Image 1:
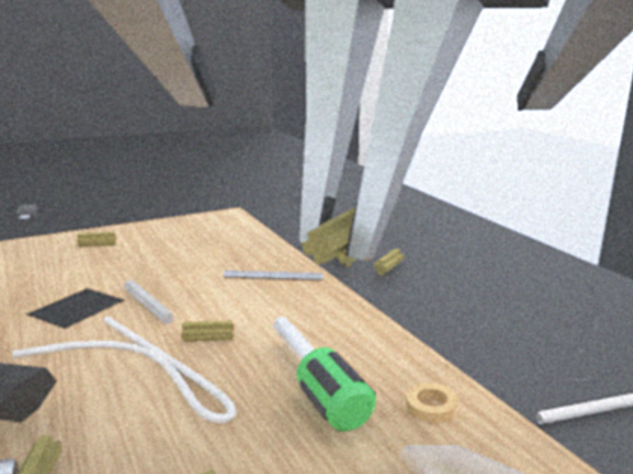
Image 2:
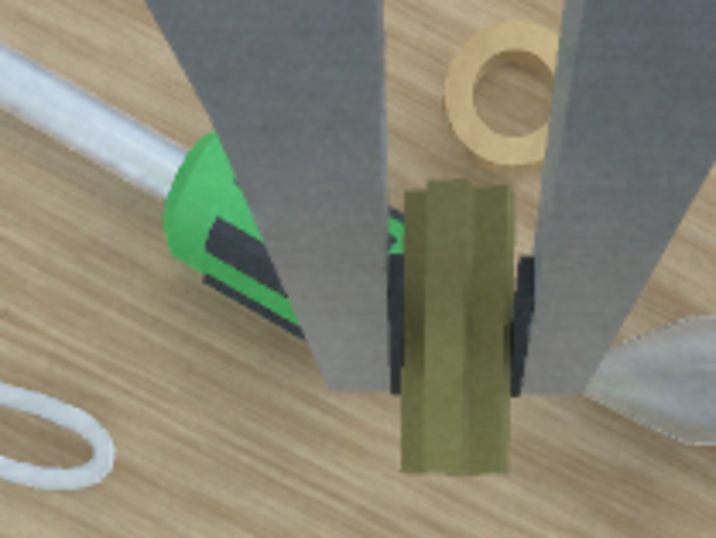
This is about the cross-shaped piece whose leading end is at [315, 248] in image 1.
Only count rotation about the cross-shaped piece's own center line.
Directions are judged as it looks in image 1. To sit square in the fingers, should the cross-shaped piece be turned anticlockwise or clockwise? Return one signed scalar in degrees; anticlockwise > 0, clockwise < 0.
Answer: -15
